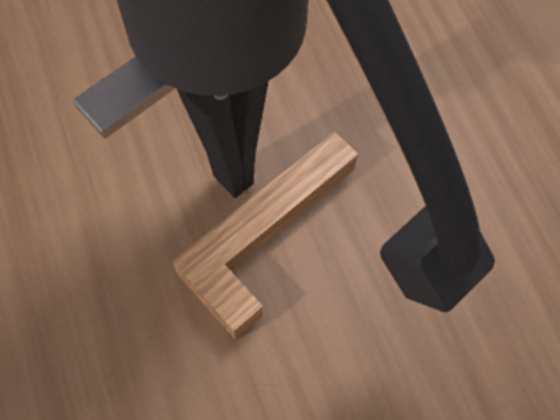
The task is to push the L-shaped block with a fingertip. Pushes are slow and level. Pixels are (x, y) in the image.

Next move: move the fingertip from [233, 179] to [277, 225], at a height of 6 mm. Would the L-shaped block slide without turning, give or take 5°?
No.
